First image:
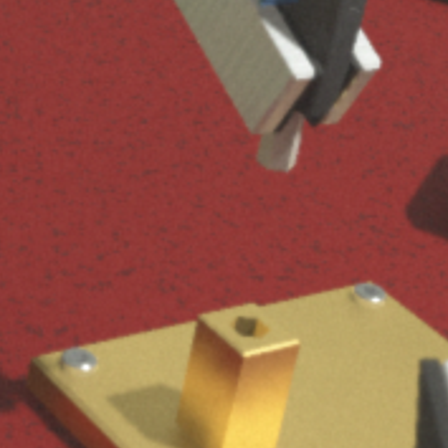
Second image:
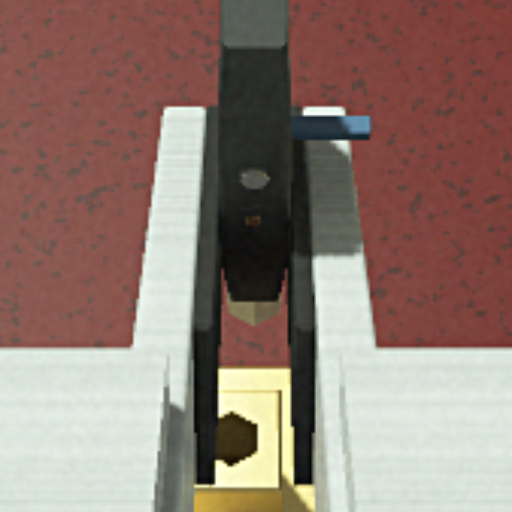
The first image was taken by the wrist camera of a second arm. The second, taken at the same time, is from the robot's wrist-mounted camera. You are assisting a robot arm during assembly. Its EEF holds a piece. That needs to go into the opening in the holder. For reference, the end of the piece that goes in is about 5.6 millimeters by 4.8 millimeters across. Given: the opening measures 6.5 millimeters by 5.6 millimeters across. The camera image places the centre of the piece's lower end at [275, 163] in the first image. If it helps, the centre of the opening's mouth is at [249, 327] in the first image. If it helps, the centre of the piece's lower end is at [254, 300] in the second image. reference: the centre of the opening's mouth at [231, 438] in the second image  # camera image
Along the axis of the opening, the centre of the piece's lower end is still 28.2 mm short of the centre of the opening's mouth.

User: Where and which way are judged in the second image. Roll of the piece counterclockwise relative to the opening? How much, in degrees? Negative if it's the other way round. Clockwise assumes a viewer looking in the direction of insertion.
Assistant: 0
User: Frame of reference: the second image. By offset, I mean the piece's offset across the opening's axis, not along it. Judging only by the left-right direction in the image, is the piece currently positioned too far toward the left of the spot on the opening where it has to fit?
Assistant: No
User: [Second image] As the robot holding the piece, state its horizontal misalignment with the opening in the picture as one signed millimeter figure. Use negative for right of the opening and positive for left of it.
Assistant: -2 mm
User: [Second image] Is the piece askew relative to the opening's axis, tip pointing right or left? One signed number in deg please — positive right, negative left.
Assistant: 0
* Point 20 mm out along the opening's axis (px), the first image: [276, 210]
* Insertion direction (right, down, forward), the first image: [-0.18, 0.85, 0.49]
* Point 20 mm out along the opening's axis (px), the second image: [228, 346]
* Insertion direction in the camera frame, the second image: [0.00, 0.65, 0.76]
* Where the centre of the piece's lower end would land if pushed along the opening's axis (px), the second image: [254, 437]
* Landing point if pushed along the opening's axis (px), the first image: [237, 330]
